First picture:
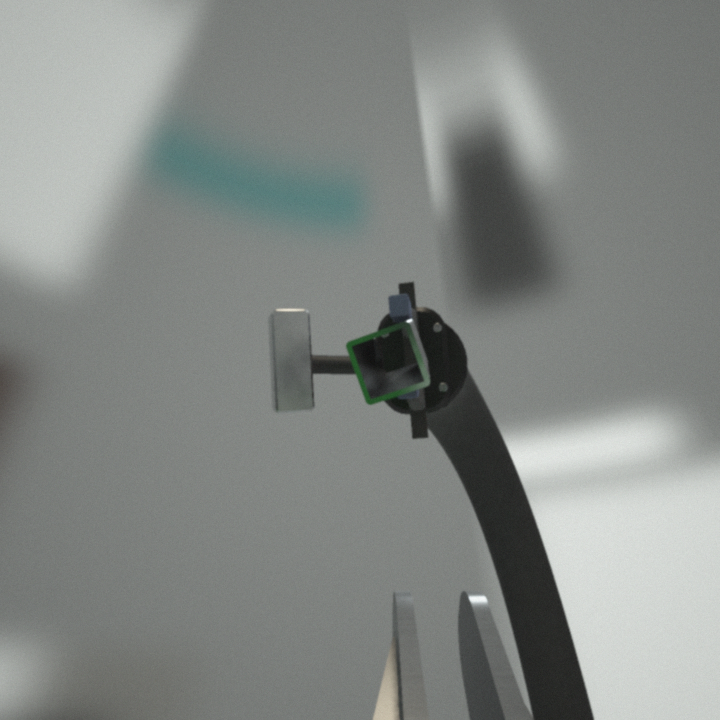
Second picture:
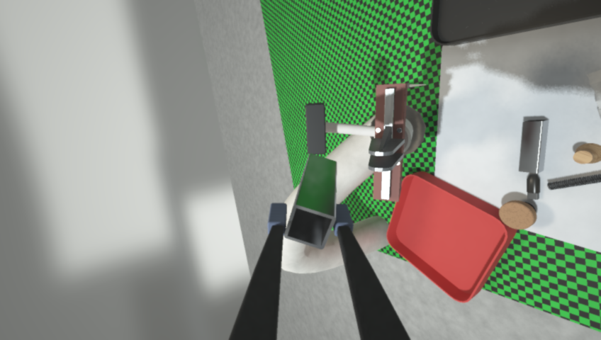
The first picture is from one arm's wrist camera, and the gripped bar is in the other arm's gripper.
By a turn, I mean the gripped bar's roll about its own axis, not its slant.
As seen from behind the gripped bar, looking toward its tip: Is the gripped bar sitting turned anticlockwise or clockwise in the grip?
clockwise
